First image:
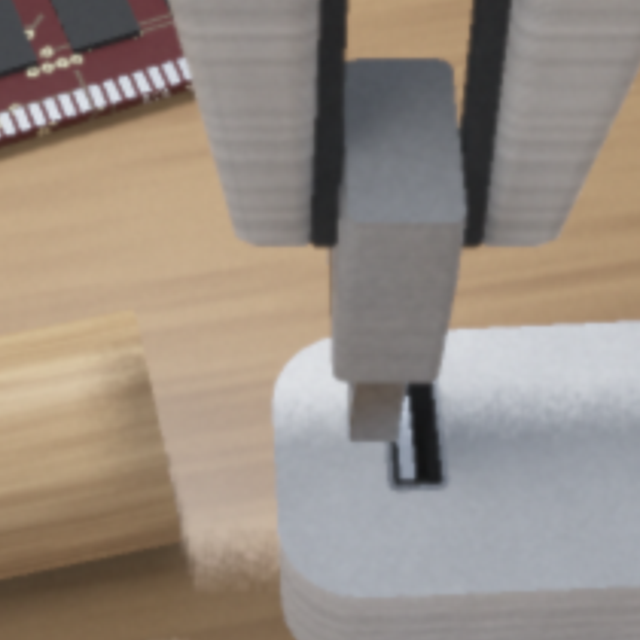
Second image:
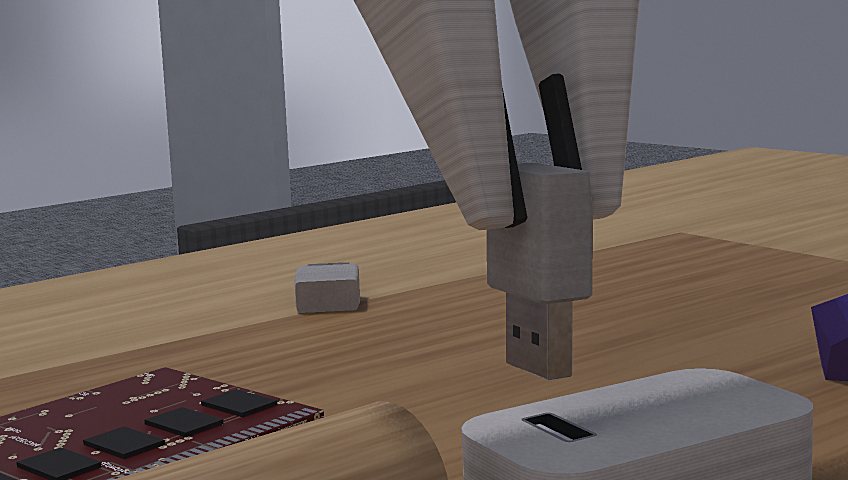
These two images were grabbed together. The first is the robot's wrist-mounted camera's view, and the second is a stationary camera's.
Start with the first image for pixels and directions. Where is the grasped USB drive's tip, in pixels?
[371, 389]
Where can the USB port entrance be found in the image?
[414, 432]
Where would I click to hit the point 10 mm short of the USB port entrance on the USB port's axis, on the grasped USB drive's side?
[420, 373]
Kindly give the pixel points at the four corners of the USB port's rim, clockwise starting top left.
[385, 382], [433, 379], [443, 484], [394, 486]
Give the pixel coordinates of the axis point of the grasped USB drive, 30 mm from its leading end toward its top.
[401, 144]
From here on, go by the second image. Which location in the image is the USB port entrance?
[558, 427]
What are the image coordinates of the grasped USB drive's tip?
[538, 370]
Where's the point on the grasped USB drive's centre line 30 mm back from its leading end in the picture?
[538, 173]
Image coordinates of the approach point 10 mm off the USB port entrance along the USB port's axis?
[557, 365]
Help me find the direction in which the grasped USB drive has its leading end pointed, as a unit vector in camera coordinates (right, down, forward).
[0.01, 0.99, 0.15]
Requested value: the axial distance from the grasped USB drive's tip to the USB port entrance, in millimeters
10.6 mm
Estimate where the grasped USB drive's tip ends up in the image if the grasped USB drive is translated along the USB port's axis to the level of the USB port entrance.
[540, 436]
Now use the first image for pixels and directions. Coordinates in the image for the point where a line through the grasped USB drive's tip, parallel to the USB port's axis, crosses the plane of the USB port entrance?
[367, 450]
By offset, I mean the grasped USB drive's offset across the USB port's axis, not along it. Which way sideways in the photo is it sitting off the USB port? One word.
left
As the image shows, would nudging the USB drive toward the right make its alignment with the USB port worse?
No
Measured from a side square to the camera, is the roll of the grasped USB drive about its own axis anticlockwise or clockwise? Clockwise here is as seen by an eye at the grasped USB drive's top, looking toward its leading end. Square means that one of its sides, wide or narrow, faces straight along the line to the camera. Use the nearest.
anticlockwise
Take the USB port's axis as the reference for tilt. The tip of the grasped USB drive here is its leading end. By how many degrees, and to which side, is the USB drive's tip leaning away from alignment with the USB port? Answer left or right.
2 degrees, left
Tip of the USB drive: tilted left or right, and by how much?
Left by 2°
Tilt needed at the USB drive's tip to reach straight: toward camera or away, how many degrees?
Away, 2°
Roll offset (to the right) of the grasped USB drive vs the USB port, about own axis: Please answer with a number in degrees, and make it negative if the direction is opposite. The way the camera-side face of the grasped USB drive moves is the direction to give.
-2
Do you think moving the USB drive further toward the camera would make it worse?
Yes
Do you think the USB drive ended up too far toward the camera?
Yes
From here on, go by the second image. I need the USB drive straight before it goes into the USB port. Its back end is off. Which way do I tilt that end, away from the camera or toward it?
Toward the camera.
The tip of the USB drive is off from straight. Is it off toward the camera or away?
toward
